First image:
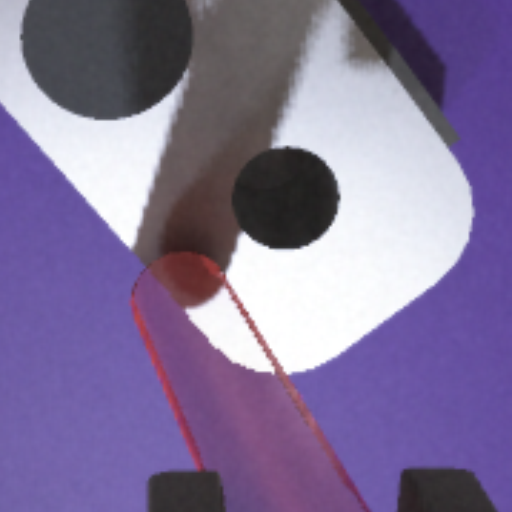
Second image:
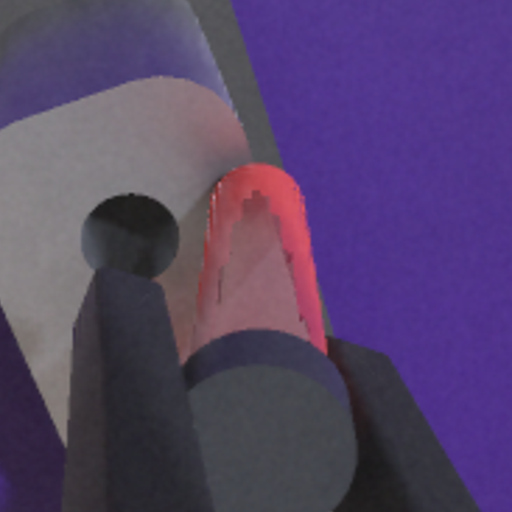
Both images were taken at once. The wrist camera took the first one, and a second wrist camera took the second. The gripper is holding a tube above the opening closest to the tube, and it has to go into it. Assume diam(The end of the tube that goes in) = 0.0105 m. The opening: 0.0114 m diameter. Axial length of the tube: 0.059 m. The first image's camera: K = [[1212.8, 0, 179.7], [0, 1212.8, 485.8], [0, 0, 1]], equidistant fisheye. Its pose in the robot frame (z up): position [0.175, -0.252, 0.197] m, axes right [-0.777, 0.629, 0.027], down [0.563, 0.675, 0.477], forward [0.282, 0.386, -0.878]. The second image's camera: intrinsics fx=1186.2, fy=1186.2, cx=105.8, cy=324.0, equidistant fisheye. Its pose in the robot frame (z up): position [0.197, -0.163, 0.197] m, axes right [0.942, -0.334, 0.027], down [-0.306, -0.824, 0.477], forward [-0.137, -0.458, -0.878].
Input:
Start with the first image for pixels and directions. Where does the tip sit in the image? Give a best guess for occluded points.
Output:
(178, 295)
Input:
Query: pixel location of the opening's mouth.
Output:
(286, 199)
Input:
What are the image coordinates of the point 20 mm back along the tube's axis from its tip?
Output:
(224, 383)
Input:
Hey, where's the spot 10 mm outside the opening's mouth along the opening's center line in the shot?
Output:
(297, 225)
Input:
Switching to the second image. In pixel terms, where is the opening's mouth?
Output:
(130, 239)
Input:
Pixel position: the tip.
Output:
(257, 207)
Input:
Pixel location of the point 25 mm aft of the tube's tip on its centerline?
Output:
(258, 280)
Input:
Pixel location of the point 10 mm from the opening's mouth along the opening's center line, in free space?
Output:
(134, 278)
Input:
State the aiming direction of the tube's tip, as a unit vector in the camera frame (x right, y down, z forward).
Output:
[0.12, -0.36, 0.93]
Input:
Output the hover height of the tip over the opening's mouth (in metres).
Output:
0.0031 m
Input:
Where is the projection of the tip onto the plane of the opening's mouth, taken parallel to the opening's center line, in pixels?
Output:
(253, 196)
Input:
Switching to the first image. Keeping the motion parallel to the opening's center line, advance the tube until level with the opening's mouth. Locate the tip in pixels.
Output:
(177, 285)
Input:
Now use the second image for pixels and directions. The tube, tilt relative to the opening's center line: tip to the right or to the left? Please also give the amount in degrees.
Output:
right, 6.3°
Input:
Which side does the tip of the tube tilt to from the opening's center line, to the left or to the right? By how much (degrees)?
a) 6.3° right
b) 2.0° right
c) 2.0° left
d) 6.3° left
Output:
a
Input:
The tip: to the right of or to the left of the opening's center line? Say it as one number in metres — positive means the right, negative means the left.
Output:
0.0147
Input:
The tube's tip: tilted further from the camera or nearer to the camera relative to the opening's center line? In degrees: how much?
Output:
further, 9.2°
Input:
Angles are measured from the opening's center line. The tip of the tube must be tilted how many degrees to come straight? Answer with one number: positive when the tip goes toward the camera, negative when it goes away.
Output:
+9.2°
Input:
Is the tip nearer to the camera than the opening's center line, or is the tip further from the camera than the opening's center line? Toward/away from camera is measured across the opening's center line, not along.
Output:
nearer
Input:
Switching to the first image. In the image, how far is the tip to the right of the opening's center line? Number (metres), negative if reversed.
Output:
-0.0131
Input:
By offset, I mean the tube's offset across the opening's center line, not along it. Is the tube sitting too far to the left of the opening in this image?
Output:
Yes
